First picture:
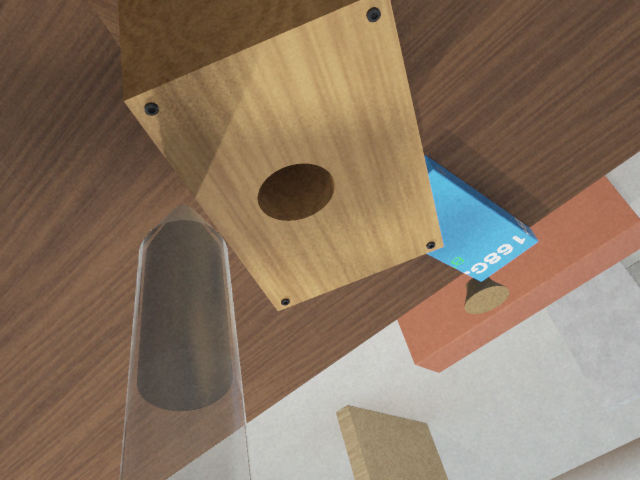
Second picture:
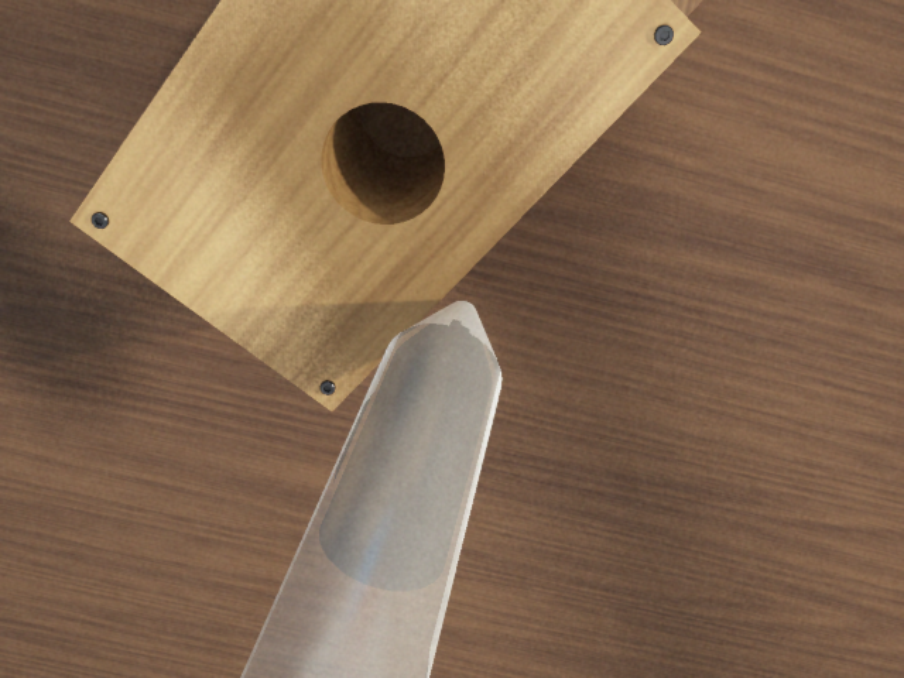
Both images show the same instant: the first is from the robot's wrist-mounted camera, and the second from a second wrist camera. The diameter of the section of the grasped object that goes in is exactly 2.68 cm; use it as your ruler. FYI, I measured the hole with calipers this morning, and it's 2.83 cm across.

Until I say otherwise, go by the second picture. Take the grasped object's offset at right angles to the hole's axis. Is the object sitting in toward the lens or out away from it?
out
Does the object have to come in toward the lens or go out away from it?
in
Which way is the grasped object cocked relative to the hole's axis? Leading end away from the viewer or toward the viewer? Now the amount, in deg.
Toward, 10.9°
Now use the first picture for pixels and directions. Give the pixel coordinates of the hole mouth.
[296, 193]
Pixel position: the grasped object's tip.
[183, 212]
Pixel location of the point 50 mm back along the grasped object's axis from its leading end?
[184, 313]
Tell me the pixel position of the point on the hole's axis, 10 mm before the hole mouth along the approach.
[302, 213]
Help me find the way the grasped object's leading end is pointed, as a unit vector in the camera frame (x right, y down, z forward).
[-0.19, -0.59, 0.78]
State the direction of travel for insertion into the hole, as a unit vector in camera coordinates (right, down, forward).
[-0.24, -0.74, 0.62]
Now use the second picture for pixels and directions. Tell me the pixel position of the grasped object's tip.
[463, 312]
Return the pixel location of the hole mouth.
[383, 165]
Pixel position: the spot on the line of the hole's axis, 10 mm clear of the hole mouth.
[377, 178]
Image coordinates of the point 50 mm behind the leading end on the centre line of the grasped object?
[414, 454]
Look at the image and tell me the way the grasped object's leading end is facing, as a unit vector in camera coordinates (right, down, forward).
[0.20, -0.59, 0.78]
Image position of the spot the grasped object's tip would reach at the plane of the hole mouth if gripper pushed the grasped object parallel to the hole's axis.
[463, 308]
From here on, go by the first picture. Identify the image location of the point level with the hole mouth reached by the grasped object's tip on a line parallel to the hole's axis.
[182, 207]
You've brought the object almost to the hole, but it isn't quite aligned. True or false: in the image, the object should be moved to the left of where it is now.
False
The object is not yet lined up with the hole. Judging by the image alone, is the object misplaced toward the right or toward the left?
Toward the left
